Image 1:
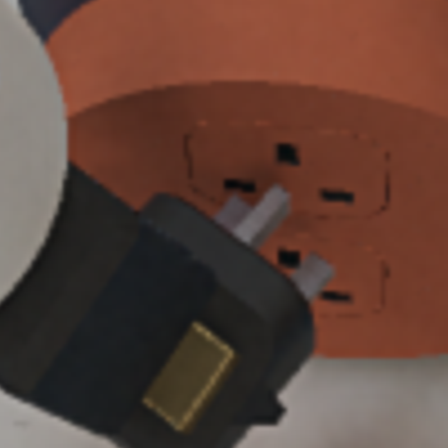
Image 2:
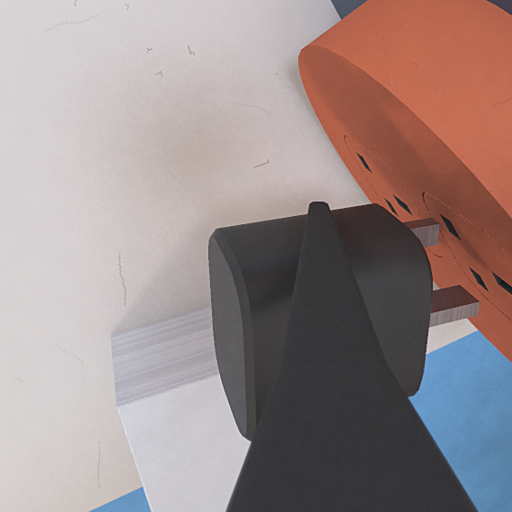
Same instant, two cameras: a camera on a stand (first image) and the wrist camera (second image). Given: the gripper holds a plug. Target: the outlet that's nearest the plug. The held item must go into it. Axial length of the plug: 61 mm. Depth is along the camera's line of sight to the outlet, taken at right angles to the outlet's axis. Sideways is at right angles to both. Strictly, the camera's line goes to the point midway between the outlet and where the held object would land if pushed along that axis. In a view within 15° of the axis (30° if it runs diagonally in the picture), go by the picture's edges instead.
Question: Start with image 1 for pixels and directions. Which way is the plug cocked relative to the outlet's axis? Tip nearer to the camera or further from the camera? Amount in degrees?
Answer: Nearer, 1 degree
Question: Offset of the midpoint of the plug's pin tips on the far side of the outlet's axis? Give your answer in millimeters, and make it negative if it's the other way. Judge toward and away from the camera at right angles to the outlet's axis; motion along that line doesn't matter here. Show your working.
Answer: Image 1: tip at [284, 213], outlet at [287, 170]
Image 2: tip at [452, 283], outlet at [487, 271]
Let g be the gap along the axis, d the offset away from image 1's camera, and s the offset to the right in image 1
s ≈ 0.2 mm
In image 1 it looks 9.3 mm out along the axis: 0.88 g + 0.47 d = 9.3
In image 2 it looks -2.9 mm across the axis (down is positive): -0.78 d + 0.62 s = -2.9
Solving: g = 8.5 mm, d = 3.9 mm
So: 3.9
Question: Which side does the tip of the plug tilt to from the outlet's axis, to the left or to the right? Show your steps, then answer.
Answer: Tip at [284, 213]
20 mm back along its center line: [228, 277]
If it were straight, that would be at [276, 296]
The difference has a component of 49.2 px to the left
At about 4.58 px/mm, that's 49.2 / 4.58 = 10.7 mm
Its rear end leans asin(10.7 / 20) = 32° that way, so its tip points to the right
So: Right
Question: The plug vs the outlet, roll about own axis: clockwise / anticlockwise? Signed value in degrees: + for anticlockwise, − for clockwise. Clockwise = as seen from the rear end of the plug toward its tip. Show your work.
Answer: Across its tip, its midline runs from [234, 177] to [335, 250]
Matched to the outlet, that would run from [234, 177] to [335, 250]
So it's rolled about 0°
So: 0
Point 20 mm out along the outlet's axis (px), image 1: [279, 252]
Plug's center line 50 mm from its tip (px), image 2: [270, 324]
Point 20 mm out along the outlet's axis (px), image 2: [426, 319]
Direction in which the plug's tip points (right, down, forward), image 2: [0.94, -0.13, 0.32]
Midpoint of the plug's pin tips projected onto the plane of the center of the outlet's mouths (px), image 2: [477, 264]
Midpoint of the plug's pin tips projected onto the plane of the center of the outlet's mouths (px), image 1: [287, 178]
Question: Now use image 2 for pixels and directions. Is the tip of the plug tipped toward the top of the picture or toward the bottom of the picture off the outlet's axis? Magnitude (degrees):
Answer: Down, 21 degrees
